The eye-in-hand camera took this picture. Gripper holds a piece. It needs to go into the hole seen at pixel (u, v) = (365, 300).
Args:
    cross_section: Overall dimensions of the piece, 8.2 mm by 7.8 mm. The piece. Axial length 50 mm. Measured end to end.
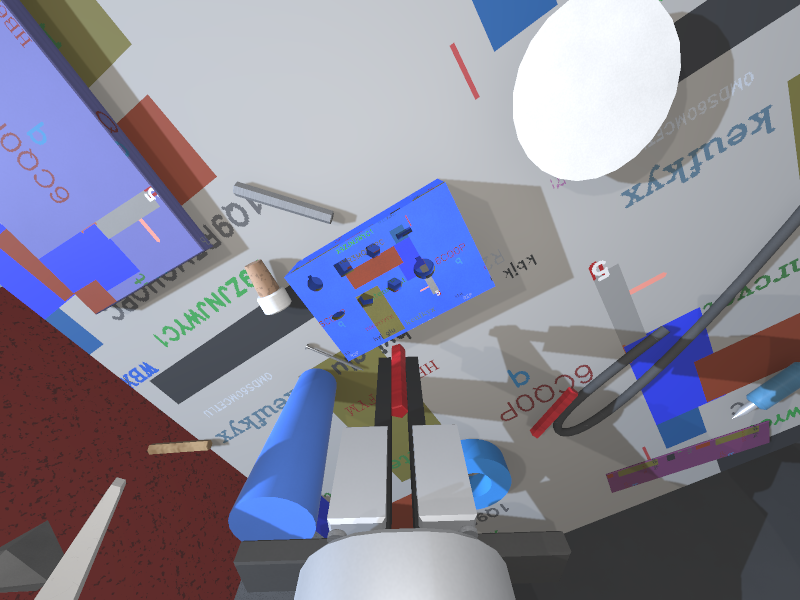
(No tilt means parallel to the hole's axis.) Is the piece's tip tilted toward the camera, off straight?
Yes.
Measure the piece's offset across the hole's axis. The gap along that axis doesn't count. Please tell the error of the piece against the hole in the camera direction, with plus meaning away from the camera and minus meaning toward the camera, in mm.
+28.7 mm
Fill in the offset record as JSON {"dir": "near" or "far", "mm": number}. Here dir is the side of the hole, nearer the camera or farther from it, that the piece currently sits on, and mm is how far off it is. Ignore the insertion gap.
{"dir": "far", "mm": 28.7}
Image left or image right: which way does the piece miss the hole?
Image right
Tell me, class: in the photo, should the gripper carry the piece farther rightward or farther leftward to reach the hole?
It should carry it farther leftward.
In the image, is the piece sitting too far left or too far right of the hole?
Right
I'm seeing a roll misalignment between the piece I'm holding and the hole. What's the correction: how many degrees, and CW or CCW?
29° CCW
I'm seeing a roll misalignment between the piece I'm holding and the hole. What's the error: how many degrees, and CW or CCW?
29° CW
